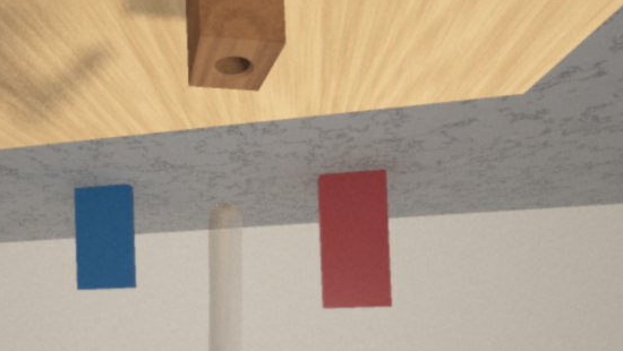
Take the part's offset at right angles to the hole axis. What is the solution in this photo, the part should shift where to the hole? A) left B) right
B
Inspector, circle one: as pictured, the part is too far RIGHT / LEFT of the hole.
Left
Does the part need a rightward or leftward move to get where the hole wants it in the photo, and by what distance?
Rightward, 4.0 mm
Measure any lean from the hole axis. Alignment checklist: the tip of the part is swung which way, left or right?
right
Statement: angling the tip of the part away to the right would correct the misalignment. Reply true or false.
false
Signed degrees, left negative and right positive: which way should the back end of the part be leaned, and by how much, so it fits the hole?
+2.0°
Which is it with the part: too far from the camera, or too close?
Too far from the camera, 3.3 mm.
